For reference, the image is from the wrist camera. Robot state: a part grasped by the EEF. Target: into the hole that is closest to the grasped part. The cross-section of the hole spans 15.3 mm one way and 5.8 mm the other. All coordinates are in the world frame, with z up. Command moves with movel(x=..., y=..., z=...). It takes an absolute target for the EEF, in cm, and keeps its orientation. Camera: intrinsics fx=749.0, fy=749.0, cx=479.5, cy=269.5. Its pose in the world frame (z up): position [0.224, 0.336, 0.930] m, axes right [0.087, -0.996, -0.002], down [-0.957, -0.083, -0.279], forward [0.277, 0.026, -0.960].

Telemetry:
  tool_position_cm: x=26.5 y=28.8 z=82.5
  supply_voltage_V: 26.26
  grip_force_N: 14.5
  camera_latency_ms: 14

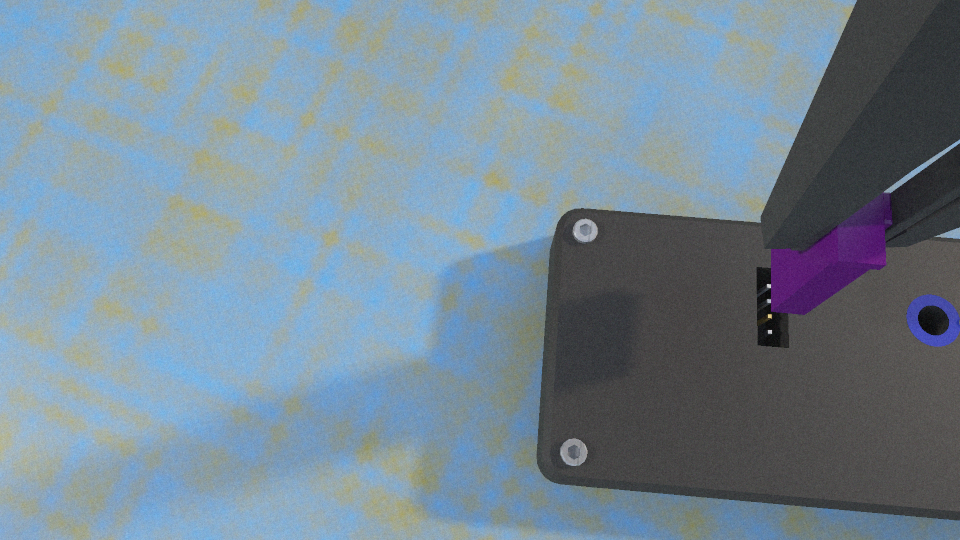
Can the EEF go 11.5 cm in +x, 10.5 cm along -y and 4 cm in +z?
movel(x=38.0, y=18.3, z=86.5)

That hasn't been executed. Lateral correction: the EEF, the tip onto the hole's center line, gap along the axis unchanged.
movel(x=26.3, y=28.5, z=82.5)
